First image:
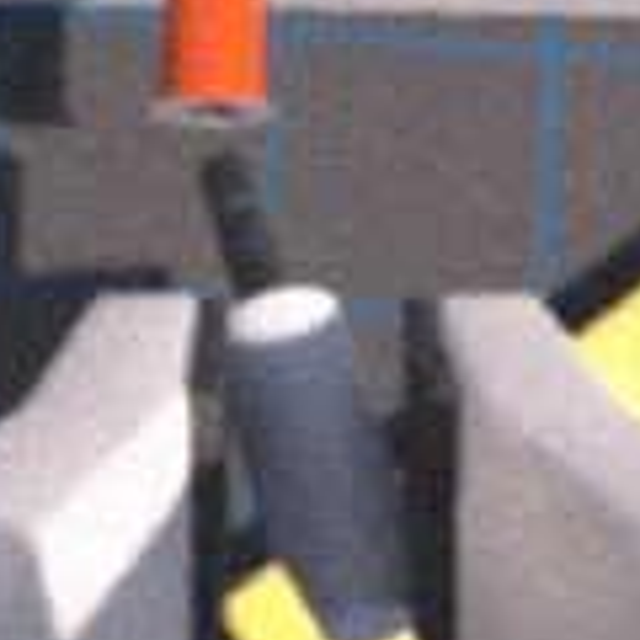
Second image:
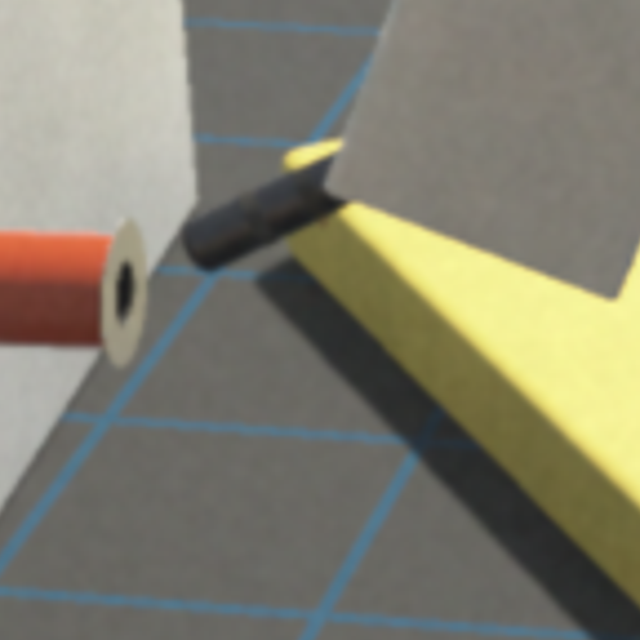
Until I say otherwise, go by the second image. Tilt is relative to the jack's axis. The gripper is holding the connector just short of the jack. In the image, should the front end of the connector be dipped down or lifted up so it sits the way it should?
up

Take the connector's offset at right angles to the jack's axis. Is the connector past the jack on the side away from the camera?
No

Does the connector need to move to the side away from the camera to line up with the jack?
Yes

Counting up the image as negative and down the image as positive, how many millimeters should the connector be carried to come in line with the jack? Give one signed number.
+3 mm

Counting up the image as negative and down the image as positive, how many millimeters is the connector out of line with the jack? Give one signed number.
-3 mm
